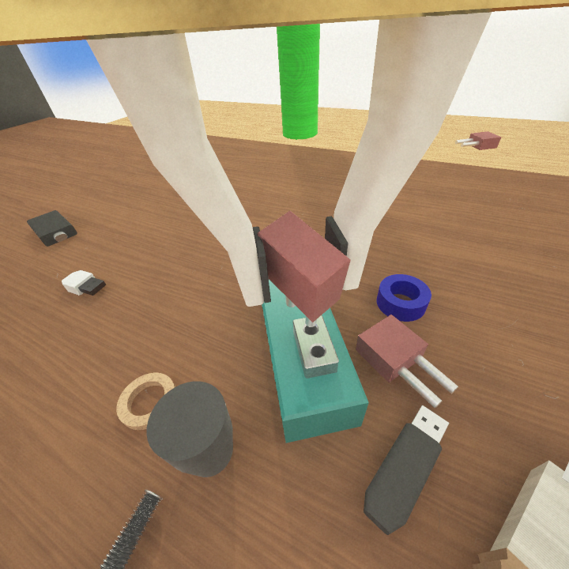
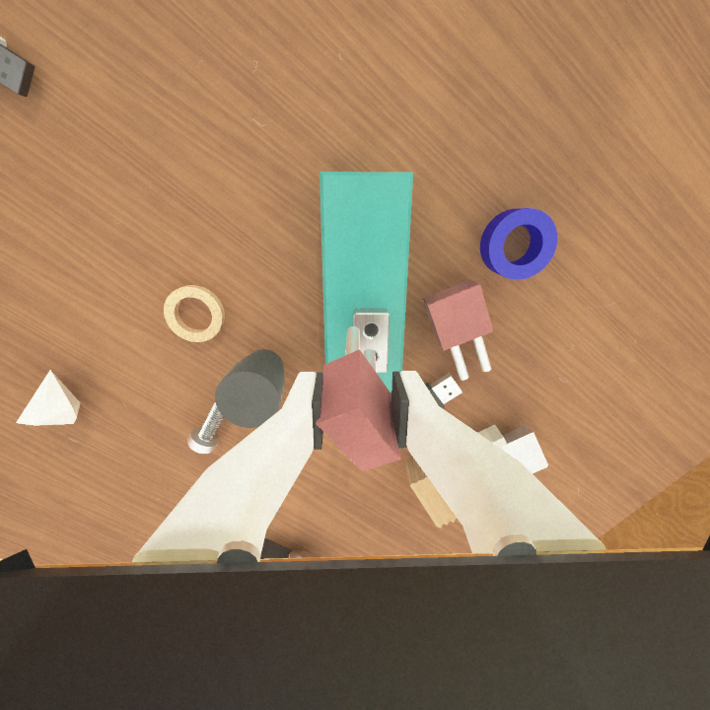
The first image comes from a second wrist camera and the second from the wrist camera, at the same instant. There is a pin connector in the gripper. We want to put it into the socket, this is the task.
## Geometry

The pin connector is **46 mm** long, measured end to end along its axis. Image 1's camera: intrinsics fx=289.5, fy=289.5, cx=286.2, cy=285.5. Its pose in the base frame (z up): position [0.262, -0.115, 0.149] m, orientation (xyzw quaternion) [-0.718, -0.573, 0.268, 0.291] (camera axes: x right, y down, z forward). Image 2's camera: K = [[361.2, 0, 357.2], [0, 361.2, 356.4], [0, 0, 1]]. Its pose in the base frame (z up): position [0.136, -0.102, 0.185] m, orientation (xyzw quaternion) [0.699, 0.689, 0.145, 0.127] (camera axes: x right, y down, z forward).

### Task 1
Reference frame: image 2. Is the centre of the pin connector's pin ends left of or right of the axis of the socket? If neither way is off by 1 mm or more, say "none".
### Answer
left
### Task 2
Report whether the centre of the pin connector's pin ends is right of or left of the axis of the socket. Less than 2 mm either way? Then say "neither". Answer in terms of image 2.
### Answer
left
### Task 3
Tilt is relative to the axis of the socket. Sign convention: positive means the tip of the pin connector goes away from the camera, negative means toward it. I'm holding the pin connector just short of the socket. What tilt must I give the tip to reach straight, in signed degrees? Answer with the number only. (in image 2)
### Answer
17
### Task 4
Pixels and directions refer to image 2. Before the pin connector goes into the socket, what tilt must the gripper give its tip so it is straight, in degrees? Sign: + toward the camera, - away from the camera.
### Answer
-17°
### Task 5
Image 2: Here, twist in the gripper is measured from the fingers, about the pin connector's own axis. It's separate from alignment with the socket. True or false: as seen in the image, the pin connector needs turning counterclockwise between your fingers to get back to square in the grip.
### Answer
False
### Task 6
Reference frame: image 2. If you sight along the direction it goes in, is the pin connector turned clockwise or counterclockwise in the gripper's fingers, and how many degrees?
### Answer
Counterclockwise, 31 degrees
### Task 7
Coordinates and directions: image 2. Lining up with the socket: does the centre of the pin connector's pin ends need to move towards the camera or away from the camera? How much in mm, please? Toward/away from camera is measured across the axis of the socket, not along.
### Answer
6.1 mm away
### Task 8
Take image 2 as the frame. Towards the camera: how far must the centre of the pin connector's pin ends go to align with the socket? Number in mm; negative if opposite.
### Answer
-6.1
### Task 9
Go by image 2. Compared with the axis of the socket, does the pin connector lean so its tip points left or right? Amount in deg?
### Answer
5° right
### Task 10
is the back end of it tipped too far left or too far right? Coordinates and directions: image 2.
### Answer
left
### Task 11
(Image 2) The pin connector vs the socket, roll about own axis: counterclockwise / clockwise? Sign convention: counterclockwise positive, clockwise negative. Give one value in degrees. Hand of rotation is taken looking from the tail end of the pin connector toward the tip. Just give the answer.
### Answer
30
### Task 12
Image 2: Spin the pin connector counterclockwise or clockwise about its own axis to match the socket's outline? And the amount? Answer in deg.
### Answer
30° clockwise
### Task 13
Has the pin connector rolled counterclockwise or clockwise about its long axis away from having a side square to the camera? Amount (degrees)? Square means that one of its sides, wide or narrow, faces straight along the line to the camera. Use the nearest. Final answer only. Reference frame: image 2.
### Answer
30° counterclockwise
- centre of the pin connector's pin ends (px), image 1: (300, 312)
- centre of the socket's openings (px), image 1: (314, 339)
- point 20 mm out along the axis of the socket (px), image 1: (314, 308)
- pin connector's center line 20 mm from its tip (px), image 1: (301, 289)
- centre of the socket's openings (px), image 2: (371, 344)
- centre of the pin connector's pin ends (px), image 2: (361, 343)
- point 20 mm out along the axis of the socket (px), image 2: (374, 363)
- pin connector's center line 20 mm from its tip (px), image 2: (361, 379)
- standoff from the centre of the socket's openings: 13.2 mm
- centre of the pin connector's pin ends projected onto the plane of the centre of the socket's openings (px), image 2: (360, 332)
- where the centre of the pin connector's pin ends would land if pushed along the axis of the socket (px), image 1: (301, 331)
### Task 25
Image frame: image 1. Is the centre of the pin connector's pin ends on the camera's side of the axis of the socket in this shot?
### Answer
no
